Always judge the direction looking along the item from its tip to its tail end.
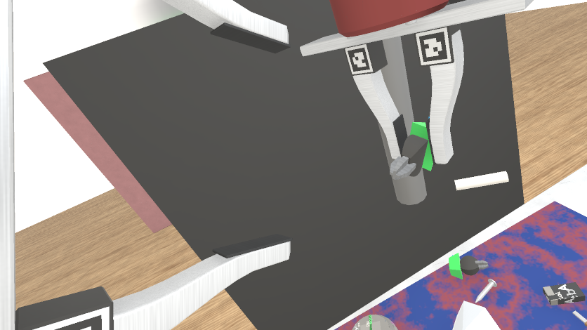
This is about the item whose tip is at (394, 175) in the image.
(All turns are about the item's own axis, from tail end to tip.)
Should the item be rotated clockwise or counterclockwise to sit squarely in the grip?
Counterclockwise
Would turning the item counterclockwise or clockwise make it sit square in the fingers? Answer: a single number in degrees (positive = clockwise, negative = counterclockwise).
-21
